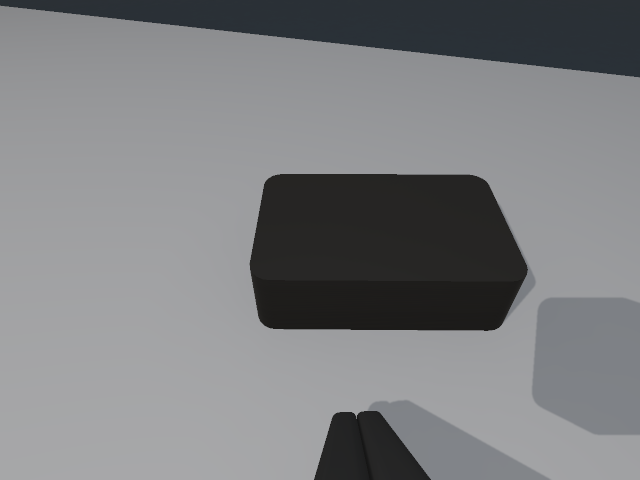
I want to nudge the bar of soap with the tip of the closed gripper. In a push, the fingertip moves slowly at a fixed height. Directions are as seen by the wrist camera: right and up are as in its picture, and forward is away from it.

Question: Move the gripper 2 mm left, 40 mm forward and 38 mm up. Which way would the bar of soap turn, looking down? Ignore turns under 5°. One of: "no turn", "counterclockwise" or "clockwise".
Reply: clockwise

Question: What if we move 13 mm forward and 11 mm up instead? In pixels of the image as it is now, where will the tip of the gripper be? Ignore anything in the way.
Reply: (352, 365)
